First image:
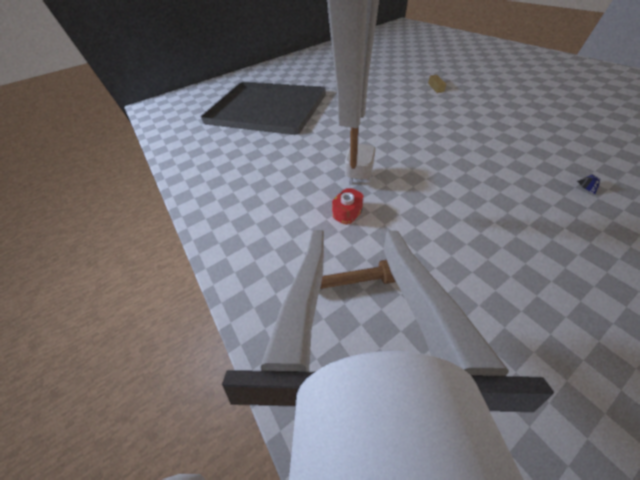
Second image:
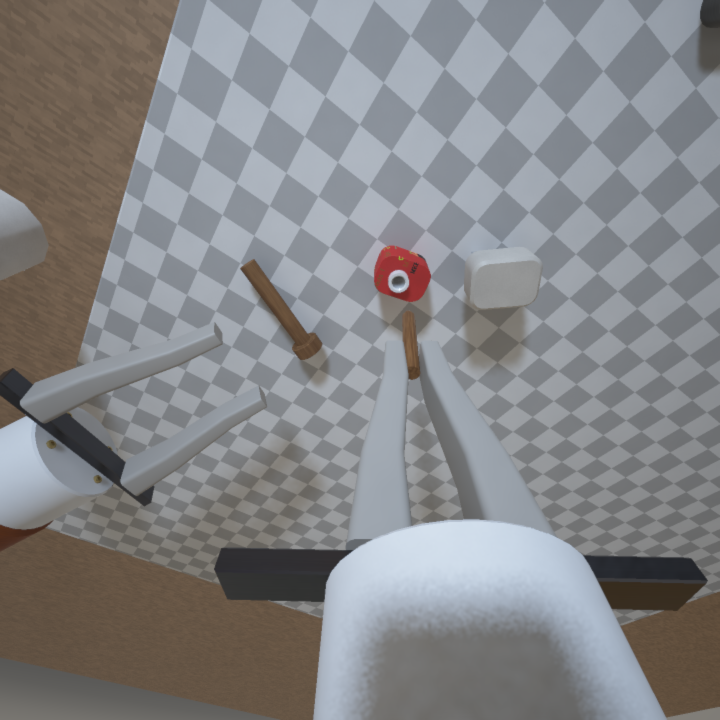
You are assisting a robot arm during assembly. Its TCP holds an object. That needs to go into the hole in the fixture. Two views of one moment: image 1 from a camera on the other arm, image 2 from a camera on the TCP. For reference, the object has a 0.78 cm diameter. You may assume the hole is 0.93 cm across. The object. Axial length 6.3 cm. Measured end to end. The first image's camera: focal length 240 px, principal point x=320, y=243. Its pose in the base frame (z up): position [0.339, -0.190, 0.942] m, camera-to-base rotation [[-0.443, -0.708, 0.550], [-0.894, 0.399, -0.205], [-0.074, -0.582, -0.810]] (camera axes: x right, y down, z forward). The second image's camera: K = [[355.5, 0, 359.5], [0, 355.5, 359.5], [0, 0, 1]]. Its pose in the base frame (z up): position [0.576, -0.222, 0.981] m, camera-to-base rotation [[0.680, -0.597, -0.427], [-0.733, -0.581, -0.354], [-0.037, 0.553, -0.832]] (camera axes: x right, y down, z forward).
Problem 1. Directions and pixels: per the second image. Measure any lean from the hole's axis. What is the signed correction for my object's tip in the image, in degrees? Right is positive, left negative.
-2.7°
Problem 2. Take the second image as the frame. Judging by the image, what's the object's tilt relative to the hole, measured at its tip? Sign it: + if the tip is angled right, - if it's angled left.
2.7°
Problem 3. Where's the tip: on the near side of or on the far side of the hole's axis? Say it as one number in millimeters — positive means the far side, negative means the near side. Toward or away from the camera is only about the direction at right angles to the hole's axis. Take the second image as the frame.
5.3
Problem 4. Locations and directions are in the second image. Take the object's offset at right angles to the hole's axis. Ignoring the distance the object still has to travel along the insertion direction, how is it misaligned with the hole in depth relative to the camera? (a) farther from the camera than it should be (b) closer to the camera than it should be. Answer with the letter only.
a
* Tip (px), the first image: x=353, y=167
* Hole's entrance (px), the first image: x=347, y=197
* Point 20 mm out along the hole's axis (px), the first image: x=347, y=183
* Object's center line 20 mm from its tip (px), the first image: x=353, y=151
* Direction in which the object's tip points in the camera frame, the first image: [0.09, 0.54, 0.83]
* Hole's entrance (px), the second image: x=398, y=283
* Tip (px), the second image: x=408, y=313
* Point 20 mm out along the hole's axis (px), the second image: x=400, y=294
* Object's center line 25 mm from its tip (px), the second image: x=409, y=333
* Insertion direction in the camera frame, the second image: [0.04, -0.55, 0.83]
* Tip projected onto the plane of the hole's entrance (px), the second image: x=403, y=289
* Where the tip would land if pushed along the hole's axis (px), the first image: x=352, y=195
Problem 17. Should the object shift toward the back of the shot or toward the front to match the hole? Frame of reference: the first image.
Toward the front
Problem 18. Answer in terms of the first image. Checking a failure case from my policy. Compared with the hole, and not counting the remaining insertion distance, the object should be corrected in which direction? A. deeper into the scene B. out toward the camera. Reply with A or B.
B
